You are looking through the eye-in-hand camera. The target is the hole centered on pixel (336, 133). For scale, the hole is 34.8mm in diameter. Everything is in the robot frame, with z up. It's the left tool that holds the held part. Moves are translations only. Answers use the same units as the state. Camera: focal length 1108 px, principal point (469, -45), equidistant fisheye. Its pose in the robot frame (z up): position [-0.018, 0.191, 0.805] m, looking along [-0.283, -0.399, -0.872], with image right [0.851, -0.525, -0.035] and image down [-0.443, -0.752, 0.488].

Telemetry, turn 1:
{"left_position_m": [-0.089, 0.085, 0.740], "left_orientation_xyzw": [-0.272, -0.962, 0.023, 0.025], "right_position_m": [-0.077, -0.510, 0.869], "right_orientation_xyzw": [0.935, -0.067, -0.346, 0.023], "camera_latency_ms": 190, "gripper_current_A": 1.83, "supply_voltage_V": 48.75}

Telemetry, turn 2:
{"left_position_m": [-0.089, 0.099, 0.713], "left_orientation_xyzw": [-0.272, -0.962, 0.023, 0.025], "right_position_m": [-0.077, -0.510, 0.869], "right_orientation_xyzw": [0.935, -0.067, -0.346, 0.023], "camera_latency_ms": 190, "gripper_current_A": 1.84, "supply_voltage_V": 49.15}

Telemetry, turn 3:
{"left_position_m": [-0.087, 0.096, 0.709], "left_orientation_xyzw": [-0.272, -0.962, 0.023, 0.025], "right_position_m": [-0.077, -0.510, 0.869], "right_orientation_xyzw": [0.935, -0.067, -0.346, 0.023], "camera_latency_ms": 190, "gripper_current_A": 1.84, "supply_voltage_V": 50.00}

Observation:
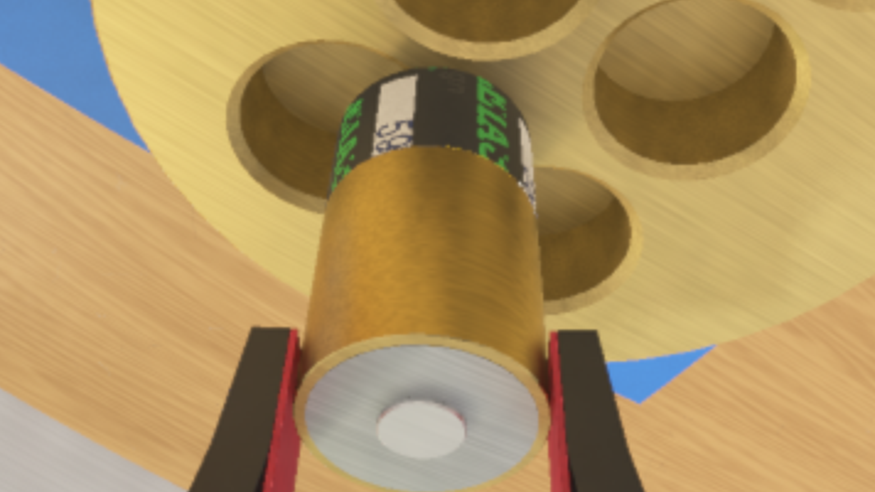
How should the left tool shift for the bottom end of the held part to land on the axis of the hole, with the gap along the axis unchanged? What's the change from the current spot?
[-0.014, 0.010, 0.000]

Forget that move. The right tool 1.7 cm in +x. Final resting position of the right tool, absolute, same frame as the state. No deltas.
[-0.060, -0.510, 0.869]

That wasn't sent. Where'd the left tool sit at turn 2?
[-0.089, 0.099, 0.713]
